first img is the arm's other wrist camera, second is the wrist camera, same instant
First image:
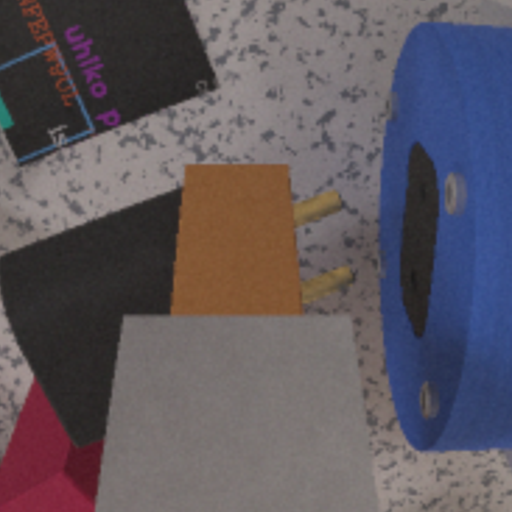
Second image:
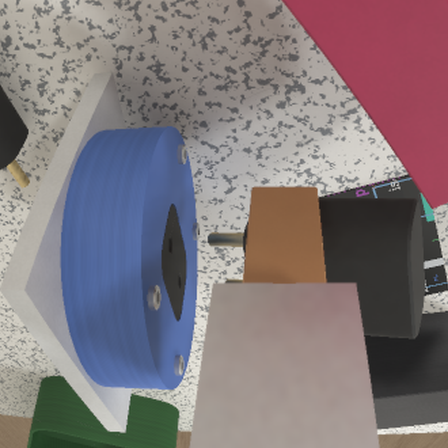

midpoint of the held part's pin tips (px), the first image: (346, 238)
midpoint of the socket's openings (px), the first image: (417, 238)
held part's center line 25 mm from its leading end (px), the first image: (227, 283)
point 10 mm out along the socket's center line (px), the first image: (367, 238)
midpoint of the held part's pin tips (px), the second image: (218, 263)
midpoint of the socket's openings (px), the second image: (175, 263)
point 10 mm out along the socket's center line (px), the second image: (205, 263)
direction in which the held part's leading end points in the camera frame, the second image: [-0.93, -0.04, 0.37]
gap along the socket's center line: 14 mm
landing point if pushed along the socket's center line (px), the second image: (175, 263)
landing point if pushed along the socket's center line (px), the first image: (417, 238)

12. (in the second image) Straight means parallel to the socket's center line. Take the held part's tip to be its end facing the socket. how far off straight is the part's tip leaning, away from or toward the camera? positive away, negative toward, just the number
+22°

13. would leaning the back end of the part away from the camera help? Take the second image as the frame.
yes

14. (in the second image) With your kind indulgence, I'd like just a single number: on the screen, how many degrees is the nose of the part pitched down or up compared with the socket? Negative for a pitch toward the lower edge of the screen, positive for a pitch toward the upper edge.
+2°

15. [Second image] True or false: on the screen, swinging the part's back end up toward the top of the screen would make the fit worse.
False

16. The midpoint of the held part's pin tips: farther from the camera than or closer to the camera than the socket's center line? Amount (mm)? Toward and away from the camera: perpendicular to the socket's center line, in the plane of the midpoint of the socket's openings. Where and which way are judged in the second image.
0 mm

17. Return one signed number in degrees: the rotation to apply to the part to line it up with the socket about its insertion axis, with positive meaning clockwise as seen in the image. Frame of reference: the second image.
-13

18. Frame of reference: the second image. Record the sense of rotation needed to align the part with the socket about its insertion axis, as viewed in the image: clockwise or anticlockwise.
anticlockwise
